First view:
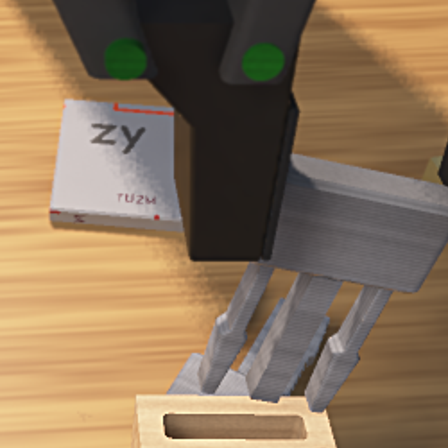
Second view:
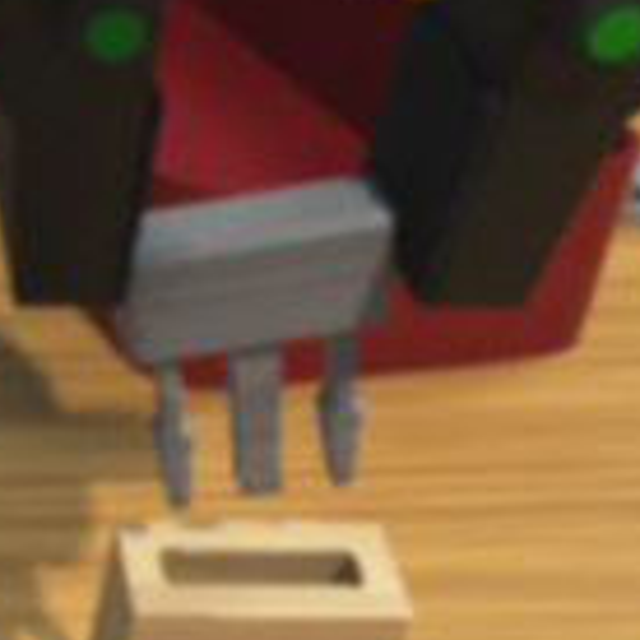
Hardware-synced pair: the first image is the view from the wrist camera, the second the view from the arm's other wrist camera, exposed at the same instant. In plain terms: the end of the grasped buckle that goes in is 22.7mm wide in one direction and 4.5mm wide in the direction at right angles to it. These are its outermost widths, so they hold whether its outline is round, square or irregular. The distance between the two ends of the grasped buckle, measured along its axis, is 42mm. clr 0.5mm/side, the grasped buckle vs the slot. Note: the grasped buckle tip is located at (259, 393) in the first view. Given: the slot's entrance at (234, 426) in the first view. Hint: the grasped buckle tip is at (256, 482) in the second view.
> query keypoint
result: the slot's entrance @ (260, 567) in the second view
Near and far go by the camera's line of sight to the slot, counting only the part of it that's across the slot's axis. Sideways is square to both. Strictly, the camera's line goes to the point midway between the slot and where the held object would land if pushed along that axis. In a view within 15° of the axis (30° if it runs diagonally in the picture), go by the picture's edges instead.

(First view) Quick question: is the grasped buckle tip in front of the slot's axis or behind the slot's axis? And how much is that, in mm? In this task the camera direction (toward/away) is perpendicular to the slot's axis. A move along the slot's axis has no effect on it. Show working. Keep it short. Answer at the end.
The first view: leading end at (259, 393), slot at (234, 426)
The second view: leading end at (256, 482), slot at (260, 567)
Let g be the gap along the axis, d the offset away from the first view's camera, and s the offset to the right in the first view
s ≈ 2.9 mm
In the first view it looks 6.0 mm out along the axis: 0.68 g + 0.74 d - 0.01 s = 6.0
In the second view it looks 9.1 mm out along the axis: 0.66 g - 0.74 d - 0.13 s = 9.1
Solving: g = 11.6 mm, d = -2.5 mm
=> 2.5 mm in front
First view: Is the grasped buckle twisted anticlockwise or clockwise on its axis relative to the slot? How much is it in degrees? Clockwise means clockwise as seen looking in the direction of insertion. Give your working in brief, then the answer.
Across its leading end, its midline runs from (198, 382) to (320, 403)
Matched to the slot, that would run from (198, 381) to (320, 404)
So it's rolled about 1° anticlockwise
=> 1° anticlockwise
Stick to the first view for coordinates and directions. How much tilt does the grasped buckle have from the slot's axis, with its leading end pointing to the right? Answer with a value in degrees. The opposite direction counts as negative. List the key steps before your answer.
Leading end at (259, 393)
30 mm back along its center line: (336, 246)
If it were straight, that would be at (289, 245)
The difference has a component of 47.2 px to the right
At about 7.33 px/mm, that's 47.2 / 7.33 = 6.4 mm
Its rear end leans asin(6.4 / 30) = 12° that way, so its leading end points to the left
=> -12
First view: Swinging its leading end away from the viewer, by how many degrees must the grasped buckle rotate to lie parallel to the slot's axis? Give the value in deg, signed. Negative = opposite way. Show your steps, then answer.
If it were straight, the grasped buckle would be seen about 45° from end-on
It's seen about 51° from end-on
Its rear end leans 51 - 45 = 6° away from the viewer, so its leading end points toward the viewer
=> 6
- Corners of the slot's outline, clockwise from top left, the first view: (162, 413), (302, 414), (308, 440), (165, 438)
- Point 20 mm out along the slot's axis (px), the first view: (250, 340)
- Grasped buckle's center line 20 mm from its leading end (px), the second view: (252, 365)
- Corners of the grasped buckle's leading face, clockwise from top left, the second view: (163, 480), (342, 453), (354, 484), (171, 511)
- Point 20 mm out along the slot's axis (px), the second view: (299, 454)
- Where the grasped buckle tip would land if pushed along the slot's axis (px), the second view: (236, 546)
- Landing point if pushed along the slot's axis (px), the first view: (250, 441)
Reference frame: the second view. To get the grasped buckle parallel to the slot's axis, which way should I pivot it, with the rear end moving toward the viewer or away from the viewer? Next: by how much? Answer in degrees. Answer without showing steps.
8° away
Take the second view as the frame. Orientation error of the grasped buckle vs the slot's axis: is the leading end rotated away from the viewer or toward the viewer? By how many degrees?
8° away
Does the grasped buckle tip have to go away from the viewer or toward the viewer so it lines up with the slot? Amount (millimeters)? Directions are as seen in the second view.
1.9 mm toward
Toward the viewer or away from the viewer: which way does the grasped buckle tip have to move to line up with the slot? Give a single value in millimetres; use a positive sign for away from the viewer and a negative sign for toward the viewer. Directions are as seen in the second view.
-1.9
